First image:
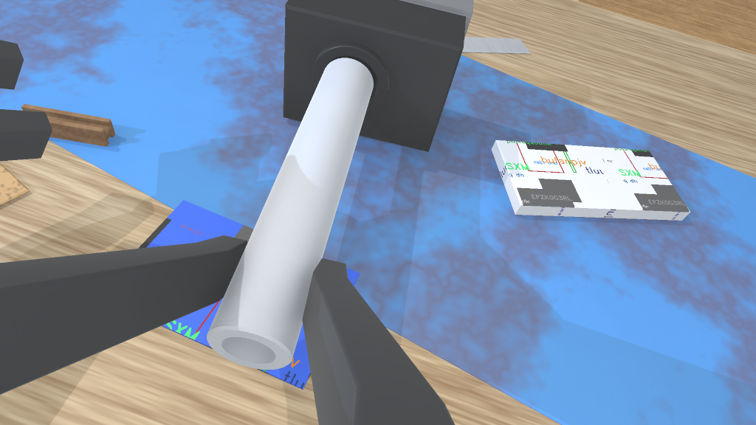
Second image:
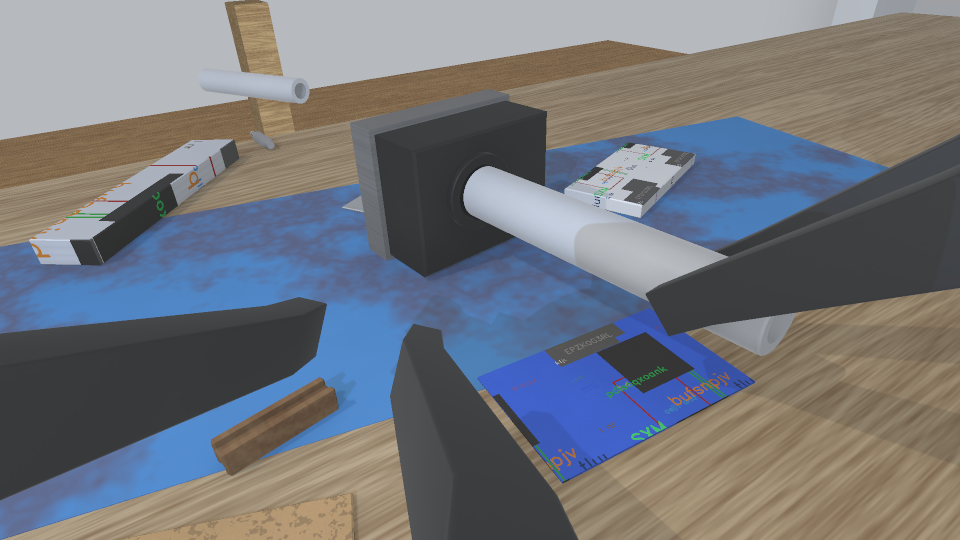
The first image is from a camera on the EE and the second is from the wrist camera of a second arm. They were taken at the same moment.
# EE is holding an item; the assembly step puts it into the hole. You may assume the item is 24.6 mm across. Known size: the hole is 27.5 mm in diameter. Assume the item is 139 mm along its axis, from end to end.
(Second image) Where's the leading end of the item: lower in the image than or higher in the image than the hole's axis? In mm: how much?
0.6 mm higher
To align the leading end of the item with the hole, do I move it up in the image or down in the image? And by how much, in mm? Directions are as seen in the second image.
0.6 mm down
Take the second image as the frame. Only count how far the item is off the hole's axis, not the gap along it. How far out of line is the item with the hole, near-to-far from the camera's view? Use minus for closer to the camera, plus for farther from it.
-1.1 mm
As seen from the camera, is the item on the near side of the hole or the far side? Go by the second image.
near
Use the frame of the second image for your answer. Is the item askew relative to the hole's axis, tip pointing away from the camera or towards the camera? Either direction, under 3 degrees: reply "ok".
ok
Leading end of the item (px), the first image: (348, 81)
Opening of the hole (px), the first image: (349, 82)
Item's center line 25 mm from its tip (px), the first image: (336, 112)
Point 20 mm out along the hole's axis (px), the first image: (341, 106)
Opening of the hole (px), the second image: (482, 192)
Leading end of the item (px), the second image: (483, 191)
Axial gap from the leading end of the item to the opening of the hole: 1.6 mm
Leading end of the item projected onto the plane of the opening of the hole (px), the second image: (481, 190)
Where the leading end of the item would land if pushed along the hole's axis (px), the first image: (348, 79)
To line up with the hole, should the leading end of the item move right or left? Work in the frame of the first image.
Right
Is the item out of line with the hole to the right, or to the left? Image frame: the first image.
left
